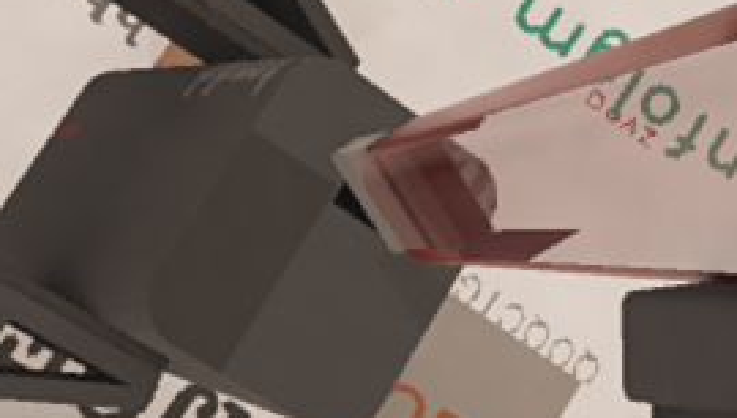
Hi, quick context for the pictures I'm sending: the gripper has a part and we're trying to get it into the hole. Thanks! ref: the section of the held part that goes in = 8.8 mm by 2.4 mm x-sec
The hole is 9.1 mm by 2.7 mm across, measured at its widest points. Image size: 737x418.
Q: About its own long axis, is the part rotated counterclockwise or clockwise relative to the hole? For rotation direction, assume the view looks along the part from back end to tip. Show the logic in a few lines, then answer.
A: Across its tip, its midline runs from (343, 149) to (402, 241)
Matched to the hole, that would run from (327, 166) to (418, 224)
So it's rolled about 25° clockwise
Answer: Clockwise
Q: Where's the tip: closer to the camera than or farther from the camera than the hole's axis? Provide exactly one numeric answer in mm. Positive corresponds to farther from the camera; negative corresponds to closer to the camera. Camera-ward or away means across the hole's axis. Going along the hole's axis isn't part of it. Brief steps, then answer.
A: Tip at (373, 195), hole at (383, 217)
Gap along the axis ≈ 13.9 mm
Pushed straight in, it lands at (305, 189)
Its miss has a component of 81.3 px closer to the camera
Scale that way ≈ 11.49 px/mm
Offset = 81.3 / 11.49 = 7.1 mm
Answer: -7.1
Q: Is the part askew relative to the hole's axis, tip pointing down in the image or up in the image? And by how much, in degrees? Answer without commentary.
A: 4° down
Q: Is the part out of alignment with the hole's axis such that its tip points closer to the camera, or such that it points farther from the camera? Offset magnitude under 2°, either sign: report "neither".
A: Farther
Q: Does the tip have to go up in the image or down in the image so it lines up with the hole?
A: Down
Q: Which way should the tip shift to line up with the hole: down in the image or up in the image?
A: Down
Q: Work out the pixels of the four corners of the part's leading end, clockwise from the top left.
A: (331, 157), (355, 141), (414, 233), (390, 249)
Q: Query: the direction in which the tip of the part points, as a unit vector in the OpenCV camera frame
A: [-0.54, 0.07, 0.84]
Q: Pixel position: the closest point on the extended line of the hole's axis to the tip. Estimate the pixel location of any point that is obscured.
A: (456, 225)
